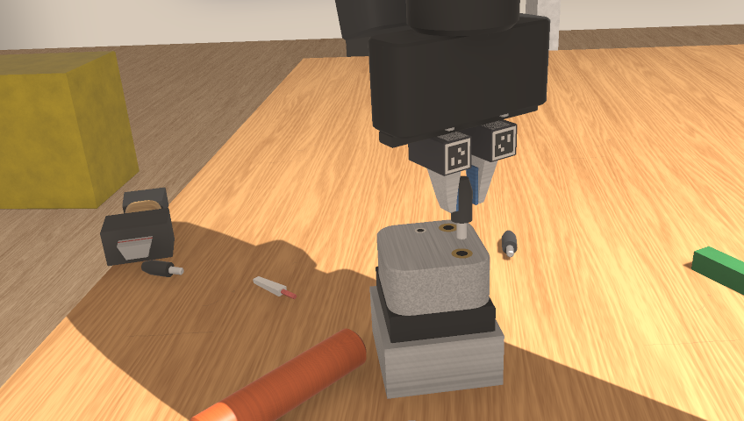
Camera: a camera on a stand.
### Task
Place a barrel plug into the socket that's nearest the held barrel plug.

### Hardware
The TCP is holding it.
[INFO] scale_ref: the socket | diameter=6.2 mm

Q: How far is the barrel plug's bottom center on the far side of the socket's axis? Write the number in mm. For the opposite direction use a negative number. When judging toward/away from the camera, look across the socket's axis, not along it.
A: 0.2

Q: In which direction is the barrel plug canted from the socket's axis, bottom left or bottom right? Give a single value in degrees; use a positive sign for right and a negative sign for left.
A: 0.1

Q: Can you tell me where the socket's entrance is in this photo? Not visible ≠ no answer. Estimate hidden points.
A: [462, 253]

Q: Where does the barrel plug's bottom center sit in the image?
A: [461, 238]

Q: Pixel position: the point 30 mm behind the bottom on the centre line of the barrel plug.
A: [461, 185]

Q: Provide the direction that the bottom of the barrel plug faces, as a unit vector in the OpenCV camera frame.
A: [0.05, 0.94, 0.35]

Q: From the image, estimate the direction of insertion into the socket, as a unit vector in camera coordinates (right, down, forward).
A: [0.05, 0.91, 0.41]

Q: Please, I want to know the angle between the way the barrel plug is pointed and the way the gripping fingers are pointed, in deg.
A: 3.8°

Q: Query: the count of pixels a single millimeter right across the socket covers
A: 1.9

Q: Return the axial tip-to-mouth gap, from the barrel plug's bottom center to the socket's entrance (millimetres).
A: 8.8 mm

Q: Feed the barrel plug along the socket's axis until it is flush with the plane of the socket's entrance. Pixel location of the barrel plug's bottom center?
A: [461, 253]
